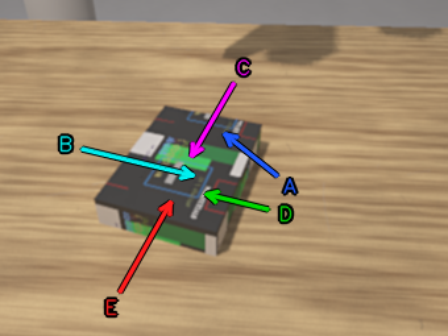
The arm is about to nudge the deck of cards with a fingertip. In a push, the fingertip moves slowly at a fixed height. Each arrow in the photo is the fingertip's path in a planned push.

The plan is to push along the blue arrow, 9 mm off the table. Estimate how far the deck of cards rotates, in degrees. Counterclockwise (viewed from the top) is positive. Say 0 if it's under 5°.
30
